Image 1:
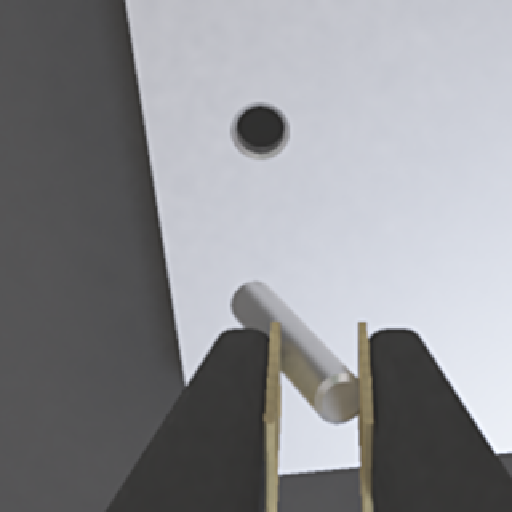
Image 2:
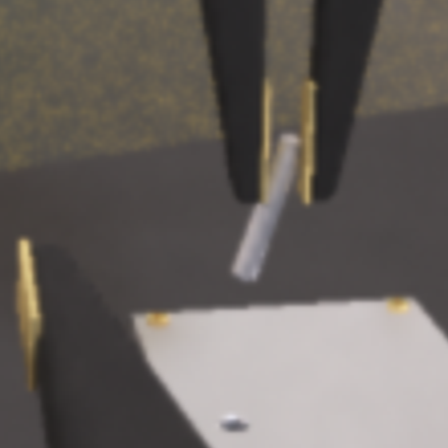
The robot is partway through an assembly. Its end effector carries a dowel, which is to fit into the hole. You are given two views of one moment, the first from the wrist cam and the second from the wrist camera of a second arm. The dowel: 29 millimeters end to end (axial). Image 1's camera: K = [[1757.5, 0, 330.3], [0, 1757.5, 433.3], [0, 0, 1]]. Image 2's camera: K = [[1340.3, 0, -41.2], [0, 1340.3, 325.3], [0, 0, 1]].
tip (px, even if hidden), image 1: (251, 301)
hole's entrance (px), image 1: (260, 131)
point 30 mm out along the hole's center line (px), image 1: (251, 216)
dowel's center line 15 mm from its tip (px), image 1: (295, 350)
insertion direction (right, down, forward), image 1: [-0.01, -0.45, 0.90]
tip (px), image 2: (243, 275)
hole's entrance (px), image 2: (234, 424)
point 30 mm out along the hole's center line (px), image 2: (238, 294)
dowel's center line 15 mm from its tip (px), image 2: (269, 205)
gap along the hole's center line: 36.7 mm
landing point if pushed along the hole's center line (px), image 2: (238, 439)
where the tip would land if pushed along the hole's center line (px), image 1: (262, 185)
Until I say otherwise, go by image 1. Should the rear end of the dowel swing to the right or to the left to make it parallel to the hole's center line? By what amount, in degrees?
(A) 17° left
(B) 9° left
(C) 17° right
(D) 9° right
A
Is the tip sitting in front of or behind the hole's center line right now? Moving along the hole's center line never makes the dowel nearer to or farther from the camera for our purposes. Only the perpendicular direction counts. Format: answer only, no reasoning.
behind
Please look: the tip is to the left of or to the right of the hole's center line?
right
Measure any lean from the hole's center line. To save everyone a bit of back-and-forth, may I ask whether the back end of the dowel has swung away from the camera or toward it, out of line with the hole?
Toward
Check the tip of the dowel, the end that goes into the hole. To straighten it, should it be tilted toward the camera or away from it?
Toward the camera
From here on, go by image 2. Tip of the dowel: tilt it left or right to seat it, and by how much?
Right by 17°
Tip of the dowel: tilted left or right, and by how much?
Left by 17°
